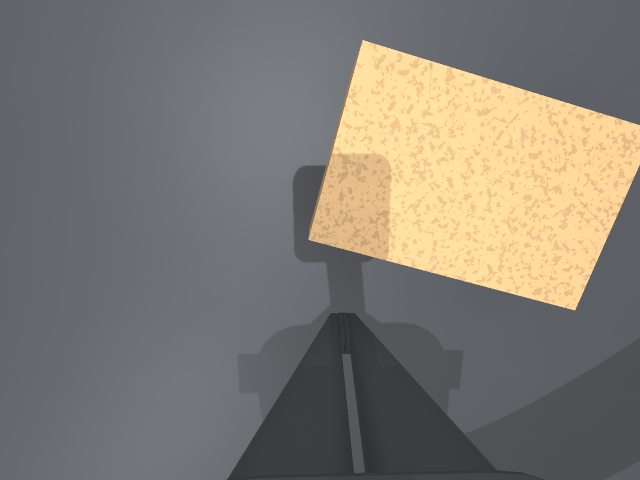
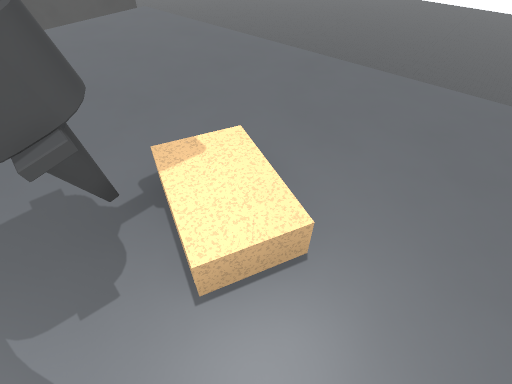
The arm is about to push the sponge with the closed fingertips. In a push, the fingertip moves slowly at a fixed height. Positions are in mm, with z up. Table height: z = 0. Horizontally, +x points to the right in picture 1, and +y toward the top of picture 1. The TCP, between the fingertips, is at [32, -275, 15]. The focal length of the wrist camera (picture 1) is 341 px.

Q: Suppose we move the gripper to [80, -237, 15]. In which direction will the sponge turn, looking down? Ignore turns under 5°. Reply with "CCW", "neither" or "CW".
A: CCW
